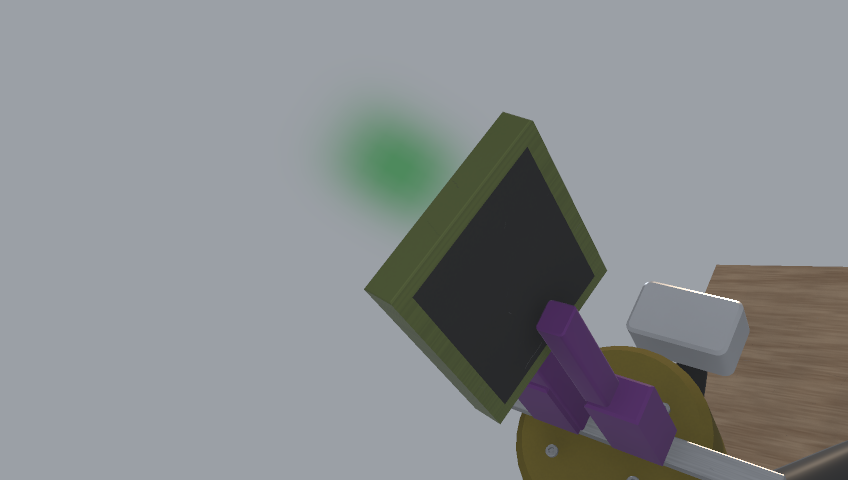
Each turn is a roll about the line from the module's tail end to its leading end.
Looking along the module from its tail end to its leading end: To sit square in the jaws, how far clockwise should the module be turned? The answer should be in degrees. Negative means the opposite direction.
9.9
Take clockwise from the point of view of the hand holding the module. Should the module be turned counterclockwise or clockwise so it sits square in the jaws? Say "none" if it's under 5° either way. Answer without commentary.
Clockwise
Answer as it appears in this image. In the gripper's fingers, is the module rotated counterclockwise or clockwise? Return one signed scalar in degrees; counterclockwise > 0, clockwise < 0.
-9.9
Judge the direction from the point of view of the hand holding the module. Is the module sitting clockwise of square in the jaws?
No
